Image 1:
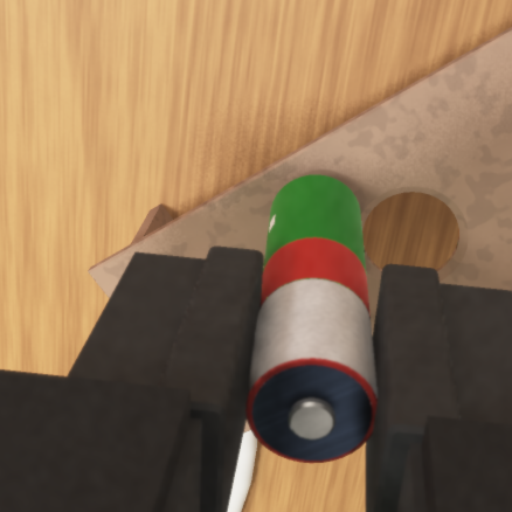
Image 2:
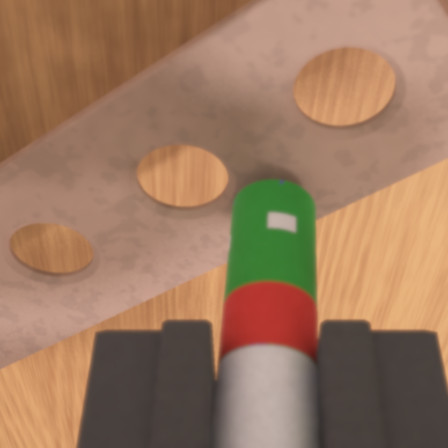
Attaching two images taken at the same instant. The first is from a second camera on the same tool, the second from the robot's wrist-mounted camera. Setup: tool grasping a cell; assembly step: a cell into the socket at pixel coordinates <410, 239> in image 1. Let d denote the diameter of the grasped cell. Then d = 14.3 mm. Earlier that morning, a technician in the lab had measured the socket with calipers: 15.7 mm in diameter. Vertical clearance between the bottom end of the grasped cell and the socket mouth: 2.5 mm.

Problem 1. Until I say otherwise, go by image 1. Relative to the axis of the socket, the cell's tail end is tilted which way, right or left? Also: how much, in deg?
right, 3°
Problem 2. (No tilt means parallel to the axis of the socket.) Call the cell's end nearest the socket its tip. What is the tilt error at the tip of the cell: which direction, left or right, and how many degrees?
Left, 3°
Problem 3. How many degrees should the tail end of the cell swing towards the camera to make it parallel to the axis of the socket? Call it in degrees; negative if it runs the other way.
1
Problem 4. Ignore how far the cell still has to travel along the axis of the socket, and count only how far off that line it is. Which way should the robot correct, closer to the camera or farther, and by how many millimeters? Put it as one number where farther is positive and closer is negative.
+5.2 mm
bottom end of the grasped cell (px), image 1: (315, 215)
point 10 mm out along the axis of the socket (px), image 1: (413, 267)
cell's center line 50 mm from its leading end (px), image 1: (312, 415)
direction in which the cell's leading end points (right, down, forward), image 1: [0.03, -0.51, 0.86]
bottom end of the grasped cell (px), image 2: (274, 208)
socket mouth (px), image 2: (182, 183)
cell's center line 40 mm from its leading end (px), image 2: (265, 419)
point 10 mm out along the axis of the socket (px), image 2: (178, 226)
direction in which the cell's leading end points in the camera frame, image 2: [0.05, -0.71, 0.70]
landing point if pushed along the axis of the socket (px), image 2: (273, 197)
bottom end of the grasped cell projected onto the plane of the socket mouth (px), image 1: (316, 209)
